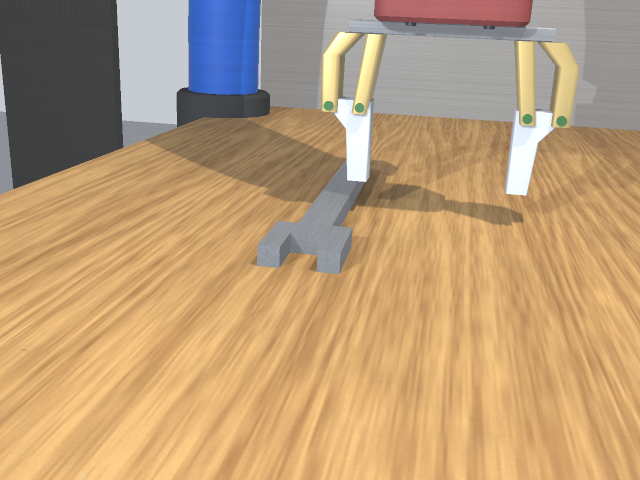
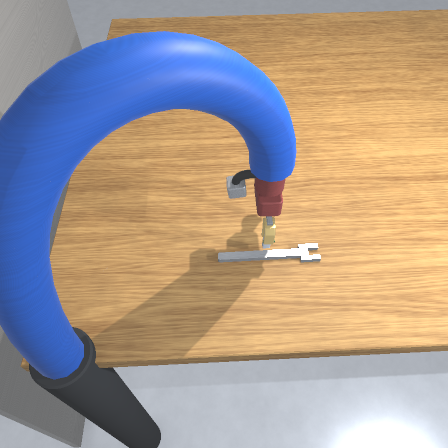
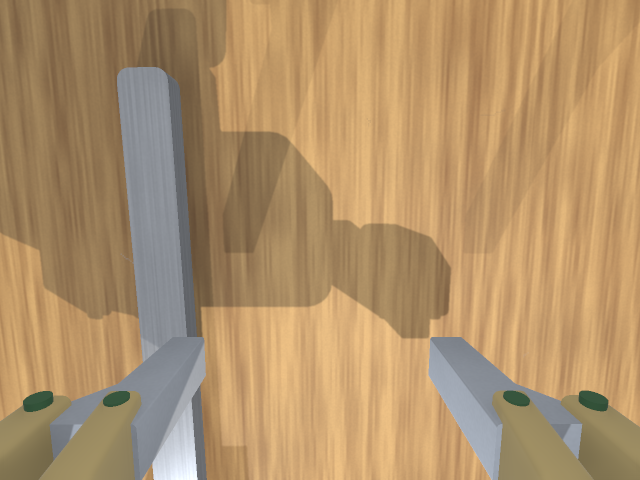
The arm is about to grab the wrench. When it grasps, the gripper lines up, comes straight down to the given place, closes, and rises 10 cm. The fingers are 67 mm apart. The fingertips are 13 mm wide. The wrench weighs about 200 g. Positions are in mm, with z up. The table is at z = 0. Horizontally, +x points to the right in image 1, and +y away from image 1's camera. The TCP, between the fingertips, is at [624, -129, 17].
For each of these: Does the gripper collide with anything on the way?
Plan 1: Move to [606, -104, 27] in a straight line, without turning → No
